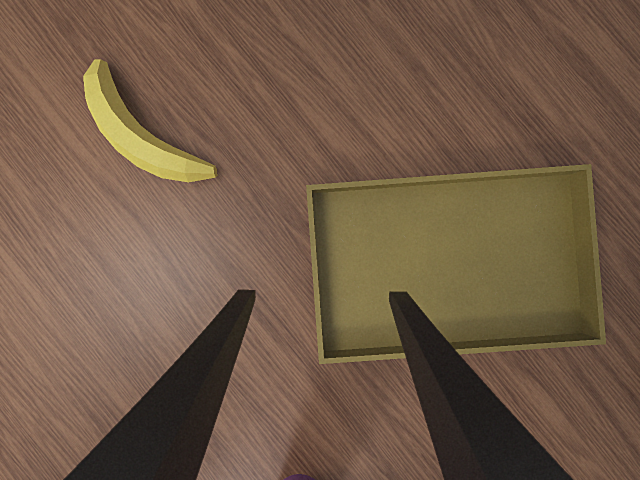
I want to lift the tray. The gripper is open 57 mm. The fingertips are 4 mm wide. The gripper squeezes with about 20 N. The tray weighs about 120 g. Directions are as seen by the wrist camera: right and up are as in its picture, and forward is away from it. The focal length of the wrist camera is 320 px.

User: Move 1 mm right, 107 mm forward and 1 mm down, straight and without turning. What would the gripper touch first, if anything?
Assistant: Nothing

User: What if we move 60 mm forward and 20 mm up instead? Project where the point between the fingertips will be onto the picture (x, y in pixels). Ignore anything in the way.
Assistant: (321, 244)

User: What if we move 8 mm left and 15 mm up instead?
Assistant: (303, 259)

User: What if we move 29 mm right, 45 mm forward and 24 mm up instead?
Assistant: (373, 239)

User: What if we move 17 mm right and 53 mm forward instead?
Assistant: (350, 279)
